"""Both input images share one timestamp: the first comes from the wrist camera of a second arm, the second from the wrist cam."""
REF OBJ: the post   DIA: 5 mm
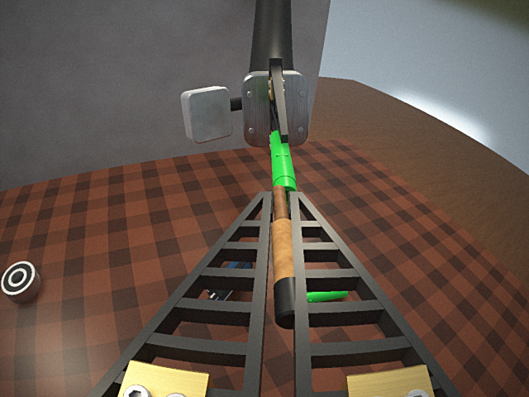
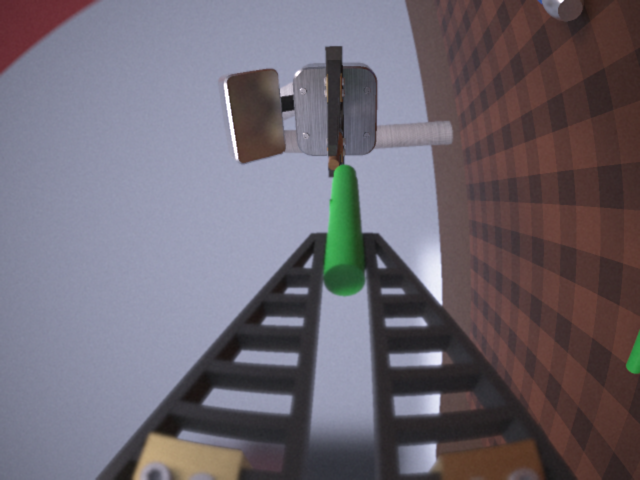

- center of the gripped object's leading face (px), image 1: (286, 196)
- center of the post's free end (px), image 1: (278, 190)
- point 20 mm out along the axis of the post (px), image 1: (276, 168)
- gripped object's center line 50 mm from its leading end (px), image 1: (280, 150)
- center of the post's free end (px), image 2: (333, 164)
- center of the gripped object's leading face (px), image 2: (345, 174)
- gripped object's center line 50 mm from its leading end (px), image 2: (344, 234)
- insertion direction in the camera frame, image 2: [0.07, -0.54, 0.84]
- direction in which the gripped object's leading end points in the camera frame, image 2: [0.07, -0.55, 0.83]
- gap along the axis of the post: 4 mm
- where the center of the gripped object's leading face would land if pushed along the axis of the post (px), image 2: (345, 171)
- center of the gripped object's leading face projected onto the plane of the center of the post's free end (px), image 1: (286, 200)

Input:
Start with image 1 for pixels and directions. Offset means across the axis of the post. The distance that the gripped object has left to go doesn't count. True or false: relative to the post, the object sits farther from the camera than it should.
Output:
True

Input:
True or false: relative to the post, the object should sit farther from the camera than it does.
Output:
False

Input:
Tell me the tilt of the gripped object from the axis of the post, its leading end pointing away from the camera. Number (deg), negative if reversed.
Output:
0

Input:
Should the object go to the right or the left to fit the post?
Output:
It should go to the left.

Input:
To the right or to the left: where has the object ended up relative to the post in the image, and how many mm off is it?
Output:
To the right, 3 mm

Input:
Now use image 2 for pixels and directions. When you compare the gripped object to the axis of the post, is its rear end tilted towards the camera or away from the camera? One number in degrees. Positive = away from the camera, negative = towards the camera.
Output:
1
